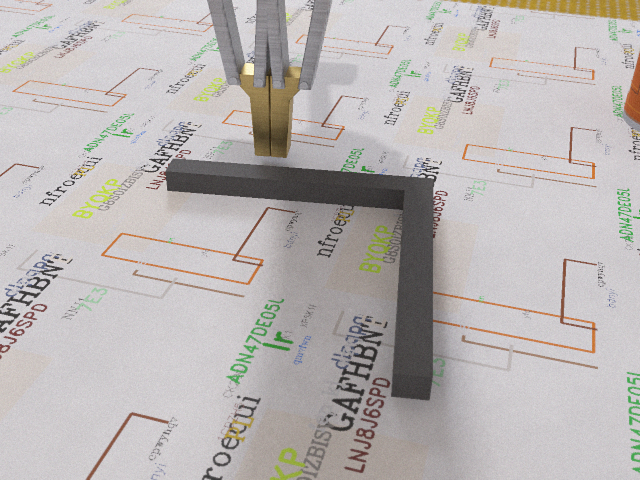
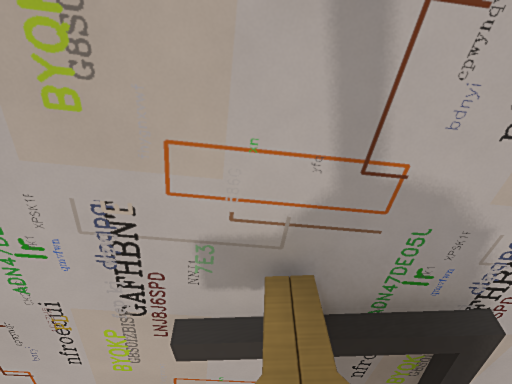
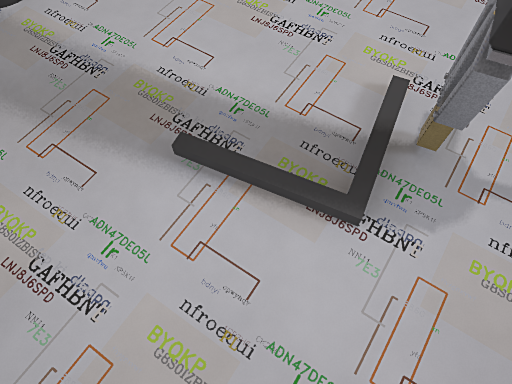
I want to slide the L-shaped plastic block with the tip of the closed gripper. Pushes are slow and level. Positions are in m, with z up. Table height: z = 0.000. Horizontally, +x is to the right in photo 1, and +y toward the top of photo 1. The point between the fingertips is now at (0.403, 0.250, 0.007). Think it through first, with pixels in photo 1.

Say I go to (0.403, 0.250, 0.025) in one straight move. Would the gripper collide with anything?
Path of the gripper's tip: (273, 150) to (272, 122)
Height above the table: 0.007 m to 0.025 m
Nothing is in the way.
Answer: No
